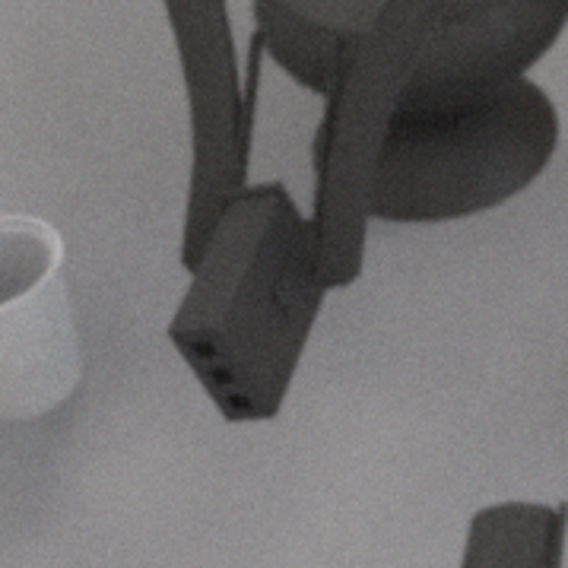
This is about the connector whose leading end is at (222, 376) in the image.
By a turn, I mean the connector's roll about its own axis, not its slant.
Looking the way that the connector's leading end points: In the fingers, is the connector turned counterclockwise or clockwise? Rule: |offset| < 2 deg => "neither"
Clockwise
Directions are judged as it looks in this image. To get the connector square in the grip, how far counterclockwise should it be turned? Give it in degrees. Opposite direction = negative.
-15
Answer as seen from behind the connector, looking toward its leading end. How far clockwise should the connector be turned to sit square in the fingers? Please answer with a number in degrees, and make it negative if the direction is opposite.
-15
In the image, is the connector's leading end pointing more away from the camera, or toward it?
Toward
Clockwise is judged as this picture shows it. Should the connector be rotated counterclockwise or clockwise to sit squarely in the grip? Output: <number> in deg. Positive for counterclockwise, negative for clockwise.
-15
